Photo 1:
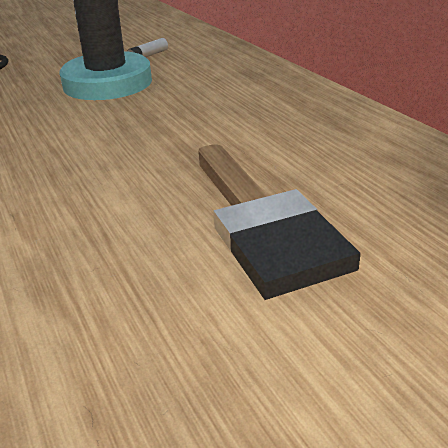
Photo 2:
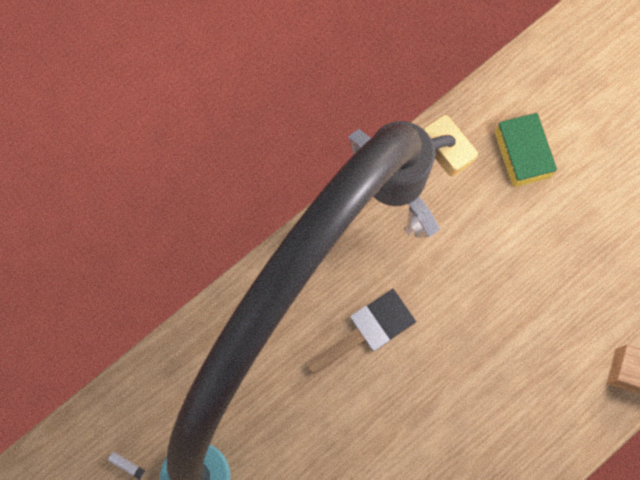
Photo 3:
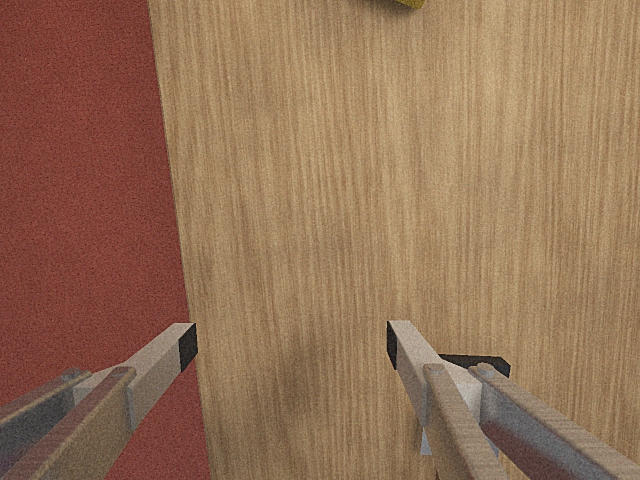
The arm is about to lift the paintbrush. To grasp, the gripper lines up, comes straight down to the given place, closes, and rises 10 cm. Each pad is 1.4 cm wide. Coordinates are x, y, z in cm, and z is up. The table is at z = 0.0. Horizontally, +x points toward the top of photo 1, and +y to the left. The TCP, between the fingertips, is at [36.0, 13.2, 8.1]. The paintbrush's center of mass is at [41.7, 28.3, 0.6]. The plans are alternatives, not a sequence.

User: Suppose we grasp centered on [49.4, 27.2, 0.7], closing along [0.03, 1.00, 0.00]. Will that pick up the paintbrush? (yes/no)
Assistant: no

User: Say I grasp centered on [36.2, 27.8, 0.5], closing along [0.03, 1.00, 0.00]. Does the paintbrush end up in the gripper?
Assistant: No.

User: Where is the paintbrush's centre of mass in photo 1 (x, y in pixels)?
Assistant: [262, 216]

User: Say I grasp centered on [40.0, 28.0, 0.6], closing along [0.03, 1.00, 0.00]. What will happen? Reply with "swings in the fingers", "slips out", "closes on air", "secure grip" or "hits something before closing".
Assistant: secure grip

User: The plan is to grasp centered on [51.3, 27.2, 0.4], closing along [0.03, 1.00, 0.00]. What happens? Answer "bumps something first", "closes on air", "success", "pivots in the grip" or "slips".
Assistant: closes on air

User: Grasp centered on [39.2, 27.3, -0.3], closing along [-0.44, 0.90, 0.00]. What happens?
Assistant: A finger hits the table on the way in.

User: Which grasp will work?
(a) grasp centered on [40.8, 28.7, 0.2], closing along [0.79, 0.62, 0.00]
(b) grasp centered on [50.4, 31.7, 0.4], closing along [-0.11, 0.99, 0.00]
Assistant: (b)

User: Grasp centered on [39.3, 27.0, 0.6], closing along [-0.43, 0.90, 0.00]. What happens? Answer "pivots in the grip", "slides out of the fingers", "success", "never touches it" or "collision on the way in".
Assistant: success

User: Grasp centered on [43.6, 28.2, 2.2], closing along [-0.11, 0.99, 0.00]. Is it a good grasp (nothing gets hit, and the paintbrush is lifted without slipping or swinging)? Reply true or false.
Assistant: false
